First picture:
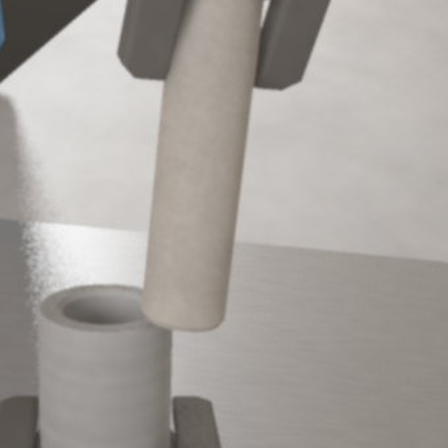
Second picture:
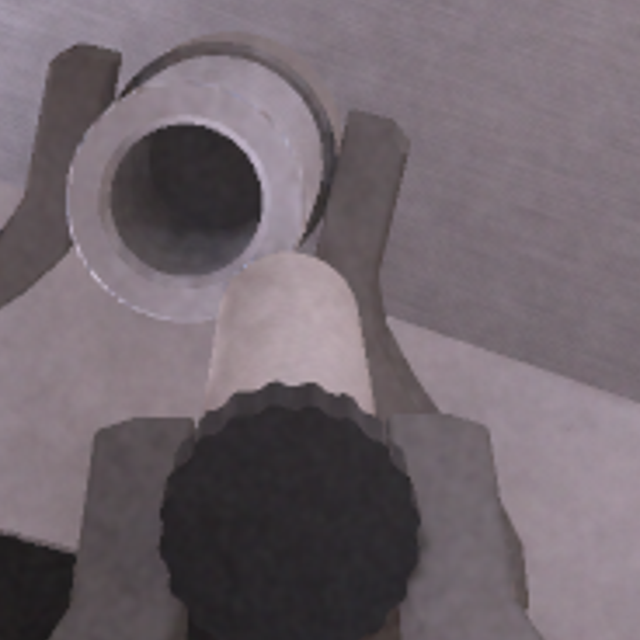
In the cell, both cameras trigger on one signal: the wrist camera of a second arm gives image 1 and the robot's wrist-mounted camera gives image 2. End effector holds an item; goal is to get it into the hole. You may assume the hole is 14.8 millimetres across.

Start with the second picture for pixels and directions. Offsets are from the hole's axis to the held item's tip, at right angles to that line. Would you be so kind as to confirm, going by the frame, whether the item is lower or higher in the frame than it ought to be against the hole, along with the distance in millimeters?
Lower, 10.8 mm

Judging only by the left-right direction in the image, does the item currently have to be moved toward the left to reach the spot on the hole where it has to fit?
Yes

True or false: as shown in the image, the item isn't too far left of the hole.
True

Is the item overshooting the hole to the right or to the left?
right

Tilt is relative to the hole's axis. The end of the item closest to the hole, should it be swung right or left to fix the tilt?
It should be swung right.

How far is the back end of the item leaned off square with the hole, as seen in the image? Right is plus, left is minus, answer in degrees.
5°
